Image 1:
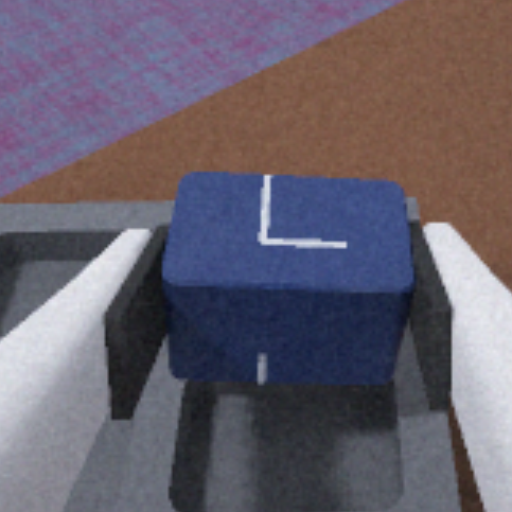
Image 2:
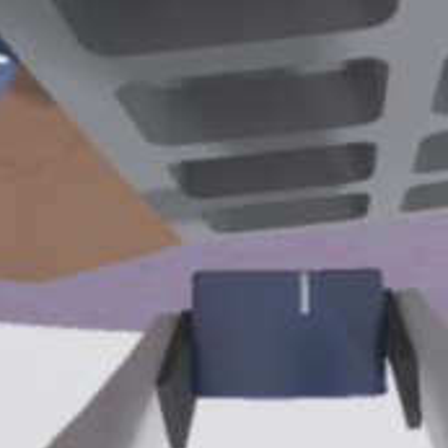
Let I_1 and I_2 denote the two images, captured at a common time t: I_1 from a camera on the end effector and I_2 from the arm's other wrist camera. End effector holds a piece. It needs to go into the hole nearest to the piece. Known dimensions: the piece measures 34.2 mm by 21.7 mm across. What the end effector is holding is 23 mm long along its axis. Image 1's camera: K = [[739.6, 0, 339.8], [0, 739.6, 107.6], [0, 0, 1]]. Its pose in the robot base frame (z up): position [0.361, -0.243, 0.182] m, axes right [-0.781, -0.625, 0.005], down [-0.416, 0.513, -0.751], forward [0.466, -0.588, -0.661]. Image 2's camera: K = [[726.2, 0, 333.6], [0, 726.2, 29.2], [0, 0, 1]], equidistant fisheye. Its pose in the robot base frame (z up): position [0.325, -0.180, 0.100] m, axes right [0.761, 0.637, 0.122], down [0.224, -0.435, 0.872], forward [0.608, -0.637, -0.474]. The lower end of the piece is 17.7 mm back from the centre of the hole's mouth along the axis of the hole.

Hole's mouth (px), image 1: (288, 434)
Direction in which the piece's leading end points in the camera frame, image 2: [-0.03, -0.91, 0.42]
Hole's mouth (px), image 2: (275, 173)
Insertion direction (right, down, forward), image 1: [-0.01, 0.75, 0.66]

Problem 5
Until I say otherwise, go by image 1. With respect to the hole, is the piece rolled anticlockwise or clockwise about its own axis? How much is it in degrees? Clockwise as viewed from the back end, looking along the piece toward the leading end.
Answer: 0°

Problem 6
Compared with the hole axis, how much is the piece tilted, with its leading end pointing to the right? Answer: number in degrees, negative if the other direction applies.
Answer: -6

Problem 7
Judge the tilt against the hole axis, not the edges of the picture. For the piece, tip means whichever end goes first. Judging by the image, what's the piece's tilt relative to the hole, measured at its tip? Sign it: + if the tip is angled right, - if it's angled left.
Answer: -6°
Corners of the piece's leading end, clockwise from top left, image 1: (188, 269), (381, 276), (391, 384), (170, 378)
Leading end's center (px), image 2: (289, 276)
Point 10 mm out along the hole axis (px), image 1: (285, 405)

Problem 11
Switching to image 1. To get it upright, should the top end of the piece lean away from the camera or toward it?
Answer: toward
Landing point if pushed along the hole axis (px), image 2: (280, 188)
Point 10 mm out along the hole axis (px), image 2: (280, 225)

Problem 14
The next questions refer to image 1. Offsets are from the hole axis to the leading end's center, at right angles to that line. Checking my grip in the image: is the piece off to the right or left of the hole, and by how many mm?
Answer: Right, 0.9 mm

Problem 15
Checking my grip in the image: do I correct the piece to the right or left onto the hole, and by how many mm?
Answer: Left, 0.9 mm

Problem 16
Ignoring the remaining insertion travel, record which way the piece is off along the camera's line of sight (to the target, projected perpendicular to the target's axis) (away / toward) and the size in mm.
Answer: Away, 9.8 mm
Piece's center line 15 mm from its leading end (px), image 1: (289, 262)
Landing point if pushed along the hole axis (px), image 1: (288, 379)
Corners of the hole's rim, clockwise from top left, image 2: (161, 162), (379, 139), (373, 180), (189, 200)
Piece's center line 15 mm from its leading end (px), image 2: (291, 354)
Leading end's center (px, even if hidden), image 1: (284, 323)

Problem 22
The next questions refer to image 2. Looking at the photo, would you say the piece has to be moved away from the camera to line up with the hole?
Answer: No

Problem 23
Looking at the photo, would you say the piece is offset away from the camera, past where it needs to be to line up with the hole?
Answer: Yes

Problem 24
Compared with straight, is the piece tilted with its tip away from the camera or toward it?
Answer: It's tilted with its tip toward the camera.

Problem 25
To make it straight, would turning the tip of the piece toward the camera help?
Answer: No
